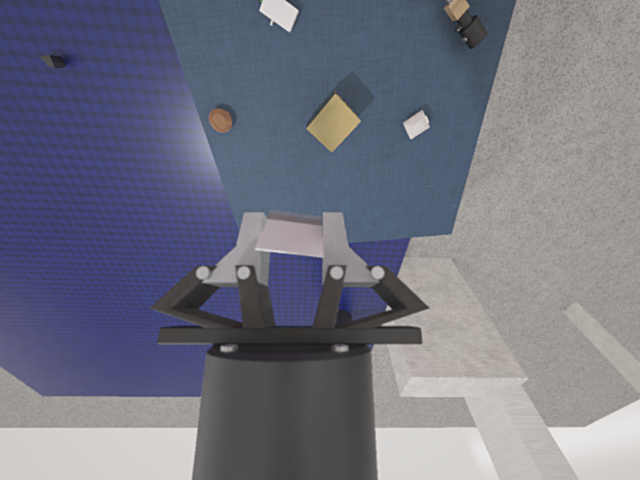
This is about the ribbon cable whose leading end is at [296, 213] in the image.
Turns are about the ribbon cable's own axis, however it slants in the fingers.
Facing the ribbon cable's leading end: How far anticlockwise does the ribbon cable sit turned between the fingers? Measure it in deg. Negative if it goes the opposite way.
9
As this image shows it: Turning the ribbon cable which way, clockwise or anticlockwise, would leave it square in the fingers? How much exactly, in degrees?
9° anticlockwise
